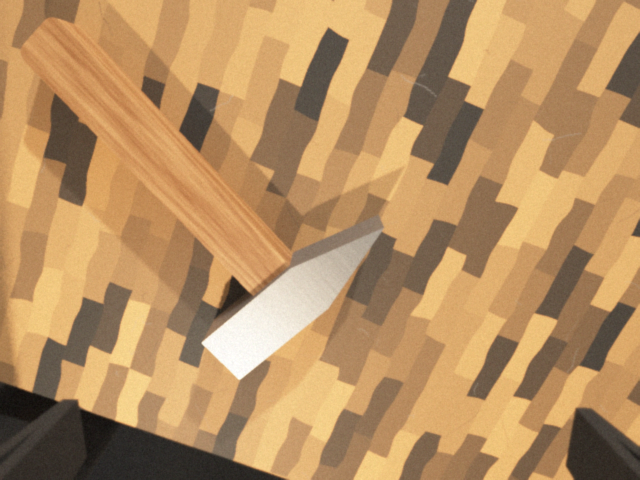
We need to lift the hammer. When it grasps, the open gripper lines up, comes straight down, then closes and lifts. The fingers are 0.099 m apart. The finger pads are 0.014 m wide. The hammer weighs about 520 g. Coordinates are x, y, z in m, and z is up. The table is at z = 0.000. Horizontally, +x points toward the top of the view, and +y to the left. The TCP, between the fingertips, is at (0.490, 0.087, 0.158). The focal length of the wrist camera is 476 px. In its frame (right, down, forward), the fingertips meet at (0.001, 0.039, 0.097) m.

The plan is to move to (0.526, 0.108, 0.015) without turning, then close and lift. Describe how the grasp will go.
A finger hits the hammer on the way in.

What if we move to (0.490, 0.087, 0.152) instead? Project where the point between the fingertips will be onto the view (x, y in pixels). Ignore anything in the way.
(324, 415)

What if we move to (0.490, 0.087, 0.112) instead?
(325, 330)

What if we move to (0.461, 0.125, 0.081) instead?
(227, 363)
